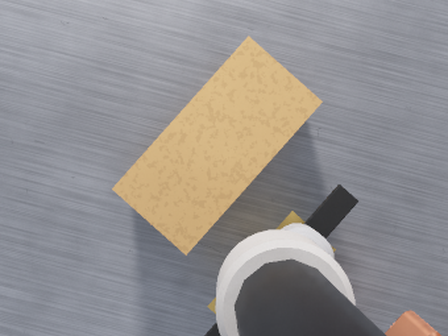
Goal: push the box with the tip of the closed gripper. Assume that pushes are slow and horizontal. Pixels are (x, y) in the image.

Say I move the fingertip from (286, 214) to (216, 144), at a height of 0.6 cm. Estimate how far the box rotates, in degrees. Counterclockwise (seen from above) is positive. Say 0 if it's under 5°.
0
